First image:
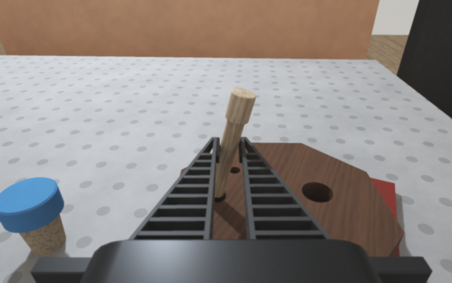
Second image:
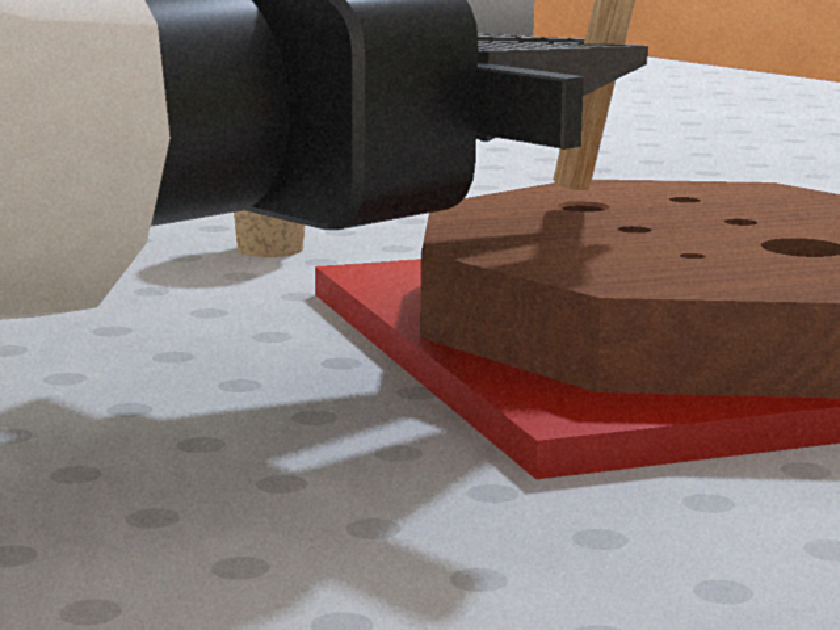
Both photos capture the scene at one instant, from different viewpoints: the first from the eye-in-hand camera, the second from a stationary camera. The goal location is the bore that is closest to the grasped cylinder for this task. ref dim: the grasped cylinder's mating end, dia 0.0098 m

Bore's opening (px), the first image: [216, 195]
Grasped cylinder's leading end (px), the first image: [215, 191]
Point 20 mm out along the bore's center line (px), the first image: [216, 170]
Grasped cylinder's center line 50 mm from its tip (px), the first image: [236, 121]
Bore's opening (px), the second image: [583, 206]
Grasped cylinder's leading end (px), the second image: [571, 182]
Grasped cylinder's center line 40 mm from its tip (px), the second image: [607, 31]
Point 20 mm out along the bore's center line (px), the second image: [586, 128]
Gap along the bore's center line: 0.0066 m
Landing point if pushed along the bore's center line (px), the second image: [570, 208]
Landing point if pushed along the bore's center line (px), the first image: [216, 200]
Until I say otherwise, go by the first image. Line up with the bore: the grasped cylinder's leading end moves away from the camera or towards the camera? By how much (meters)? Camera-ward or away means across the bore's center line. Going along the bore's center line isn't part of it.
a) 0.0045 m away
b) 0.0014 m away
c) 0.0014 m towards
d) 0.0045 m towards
a
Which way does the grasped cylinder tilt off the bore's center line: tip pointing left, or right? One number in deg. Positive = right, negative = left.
-14
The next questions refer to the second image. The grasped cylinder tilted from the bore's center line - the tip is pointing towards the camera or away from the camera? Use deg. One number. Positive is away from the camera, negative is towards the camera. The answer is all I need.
9
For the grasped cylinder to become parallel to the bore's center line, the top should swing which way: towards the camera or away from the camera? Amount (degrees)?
Away, 9°
